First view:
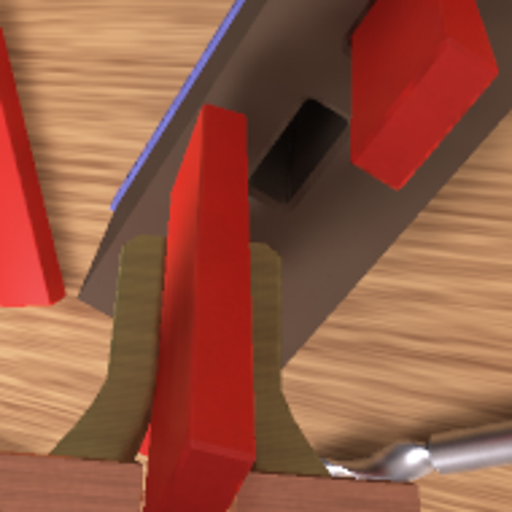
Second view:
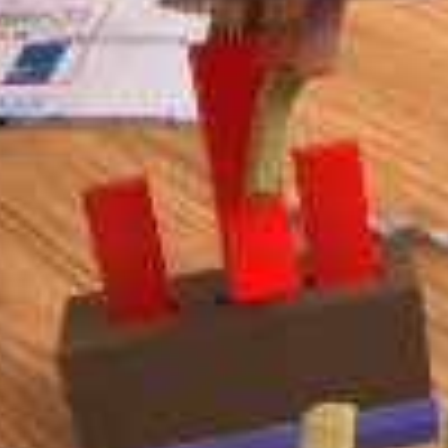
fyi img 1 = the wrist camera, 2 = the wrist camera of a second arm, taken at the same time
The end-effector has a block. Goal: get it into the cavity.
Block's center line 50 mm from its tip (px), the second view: (228, 74)
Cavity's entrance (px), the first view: (296, 156)
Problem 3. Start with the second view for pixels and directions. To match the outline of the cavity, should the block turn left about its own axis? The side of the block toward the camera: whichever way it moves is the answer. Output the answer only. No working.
Yes
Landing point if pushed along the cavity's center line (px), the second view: (267, 307)
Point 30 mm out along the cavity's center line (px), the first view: (282, 279)
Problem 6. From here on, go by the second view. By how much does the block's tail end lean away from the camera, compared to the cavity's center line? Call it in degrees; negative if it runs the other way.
8
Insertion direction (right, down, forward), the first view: [0.17, -0.55, 0.82]
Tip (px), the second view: (264, 294)
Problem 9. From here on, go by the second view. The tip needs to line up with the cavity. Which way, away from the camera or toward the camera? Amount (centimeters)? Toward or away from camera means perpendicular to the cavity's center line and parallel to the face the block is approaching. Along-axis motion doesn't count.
Away, 1.07 cm
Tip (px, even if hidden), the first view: (207, 154)
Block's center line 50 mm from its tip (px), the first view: (197, 435)
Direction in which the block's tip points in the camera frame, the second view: [0.13, 0.90, 0.41]
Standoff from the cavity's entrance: 0.33 cm
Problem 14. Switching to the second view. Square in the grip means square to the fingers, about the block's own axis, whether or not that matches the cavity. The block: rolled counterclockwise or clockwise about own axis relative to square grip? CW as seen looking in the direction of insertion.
Clockwise
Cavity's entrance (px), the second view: (242, 293)
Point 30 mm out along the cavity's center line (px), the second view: (221, 173)
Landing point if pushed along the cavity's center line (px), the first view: (210, 143)
